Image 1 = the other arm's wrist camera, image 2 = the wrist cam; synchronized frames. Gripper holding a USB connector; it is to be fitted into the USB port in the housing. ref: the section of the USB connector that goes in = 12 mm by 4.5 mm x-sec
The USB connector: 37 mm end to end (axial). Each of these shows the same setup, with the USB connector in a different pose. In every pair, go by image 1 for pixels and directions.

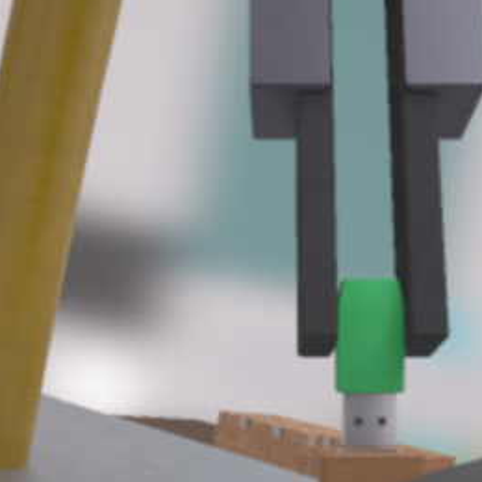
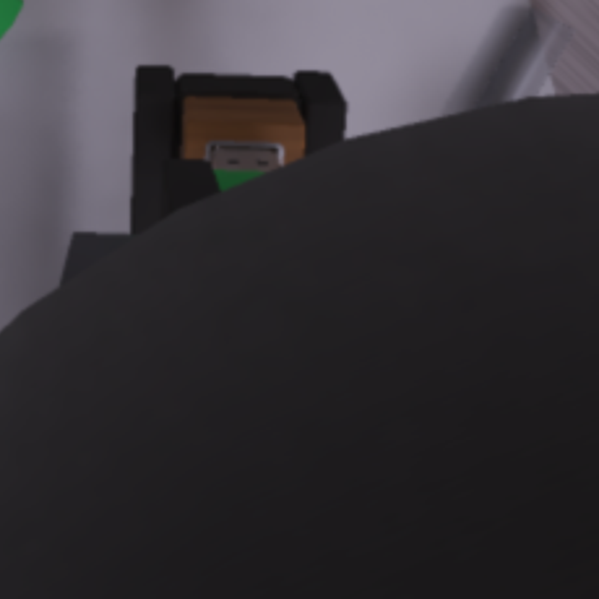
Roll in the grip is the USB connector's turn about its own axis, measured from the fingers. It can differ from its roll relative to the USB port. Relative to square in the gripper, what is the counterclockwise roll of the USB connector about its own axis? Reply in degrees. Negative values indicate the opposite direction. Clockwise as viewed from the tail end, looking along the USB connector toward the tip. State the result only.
0

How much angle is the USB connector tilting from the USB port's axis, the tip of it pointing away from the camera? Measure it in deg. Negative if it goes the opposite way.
0

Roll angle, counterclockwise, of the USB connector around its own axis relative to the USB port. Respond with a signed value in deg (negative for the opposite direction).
0

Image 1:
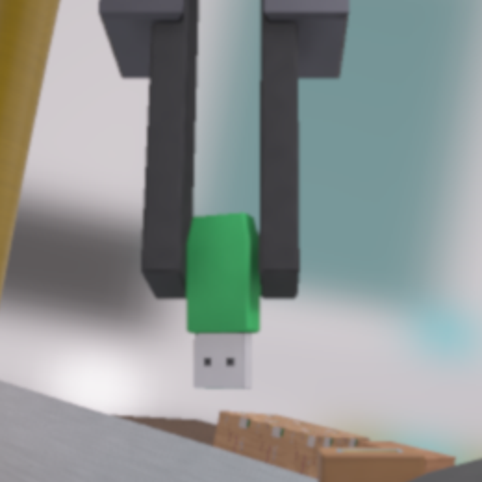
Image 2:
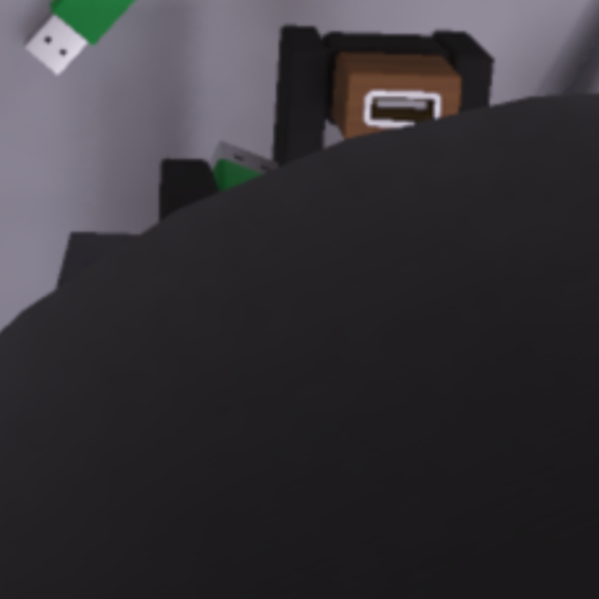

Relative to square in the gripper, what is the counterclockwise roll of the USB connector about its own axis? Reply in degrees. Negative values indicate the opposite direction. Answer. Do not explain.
-21

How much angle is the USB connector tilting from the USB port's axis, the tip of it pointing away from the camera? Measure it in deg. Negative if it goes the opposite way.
0

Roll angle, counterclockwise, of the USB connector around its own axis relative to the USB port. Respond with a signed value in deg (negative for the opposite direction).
-21

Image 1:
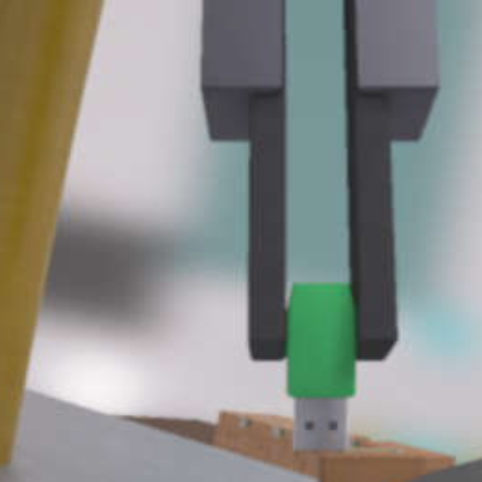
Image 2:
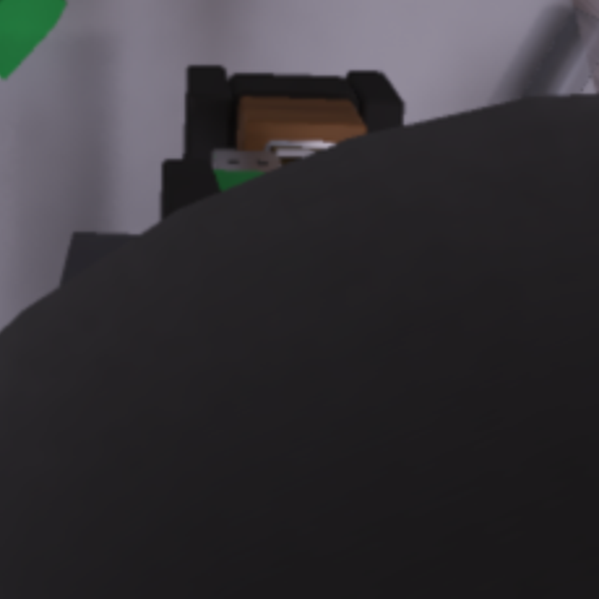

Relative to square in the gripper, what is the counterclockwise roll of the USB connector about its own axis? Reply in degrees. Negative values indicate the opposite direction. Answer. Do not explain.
0

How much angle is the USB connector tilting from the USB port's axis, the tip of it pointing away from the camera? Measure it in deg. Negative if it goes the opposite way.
0

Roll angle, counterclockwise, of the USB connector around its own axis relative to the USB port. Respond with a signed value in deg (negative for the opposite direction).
0

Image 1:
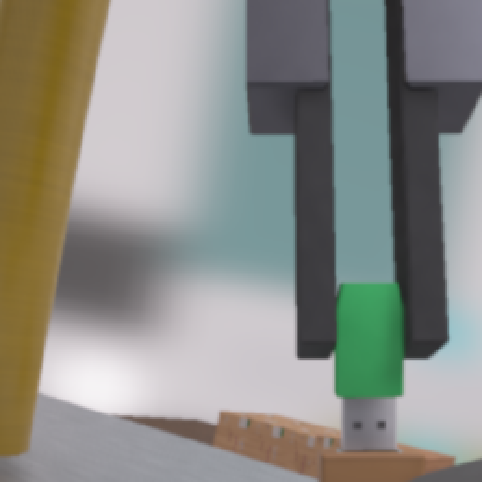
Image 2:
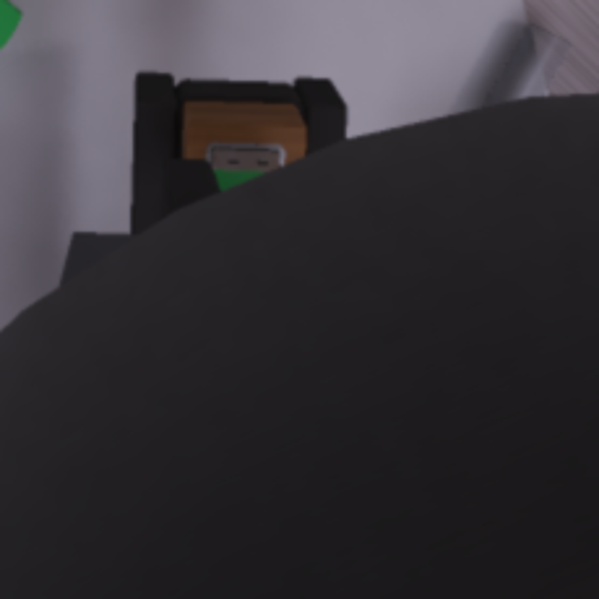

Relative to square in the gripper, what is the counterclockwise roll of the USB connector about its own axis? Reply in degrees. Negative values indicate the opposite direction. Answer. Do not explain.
0

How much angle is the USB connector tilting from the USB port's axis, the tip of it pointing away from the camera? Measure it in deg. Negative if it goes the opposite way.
3

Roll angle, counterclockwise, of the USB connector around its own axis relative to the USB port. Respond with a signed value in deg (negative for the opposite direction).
0

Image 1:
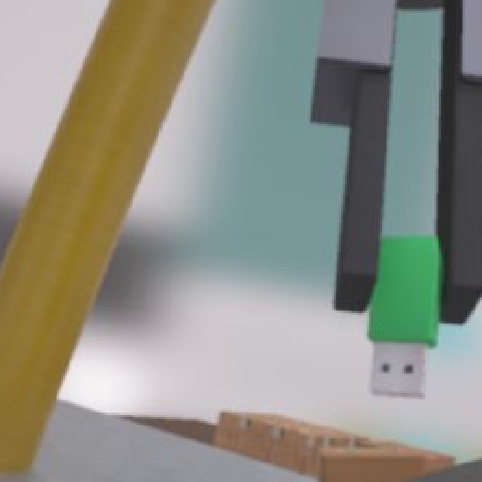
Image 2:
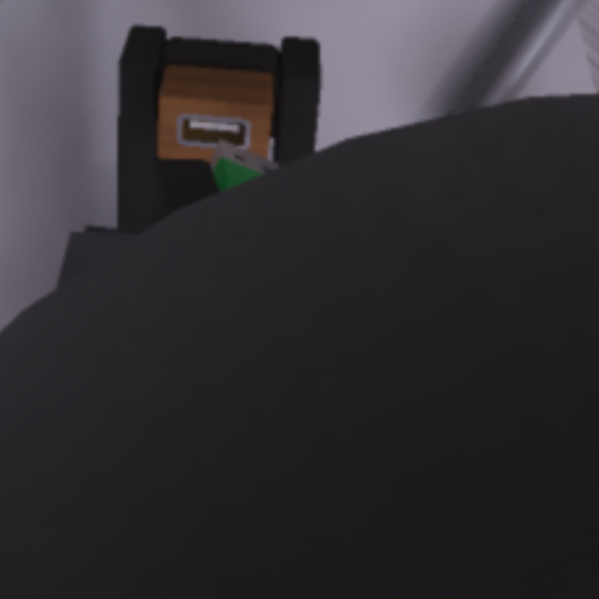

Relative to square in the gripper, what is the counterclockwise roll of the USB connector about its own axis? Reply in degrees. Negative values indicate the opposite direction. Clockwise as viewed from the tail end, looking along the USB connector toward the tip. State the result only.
-22

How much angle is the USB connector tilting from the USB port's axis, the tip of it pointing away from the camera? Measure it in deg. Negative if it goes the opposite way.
-11

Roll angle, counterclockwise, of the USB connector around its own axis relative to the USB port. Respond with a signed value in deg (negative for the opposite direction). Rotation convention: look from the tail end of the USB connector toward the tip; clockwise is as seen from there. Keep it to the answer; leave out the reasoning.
-22
